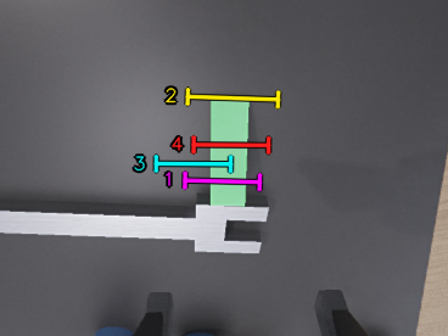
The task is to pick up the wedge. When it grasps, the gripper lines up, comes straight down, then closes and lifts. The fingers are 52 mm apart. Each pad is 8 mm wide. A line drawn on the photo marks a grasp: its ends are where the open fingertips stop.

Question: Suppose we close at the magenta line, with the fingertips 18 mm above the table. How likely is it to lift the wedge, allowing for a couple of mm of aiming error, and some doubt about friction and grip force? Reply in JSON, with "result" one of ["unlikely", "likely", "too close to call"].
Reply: {"result": "likely"}
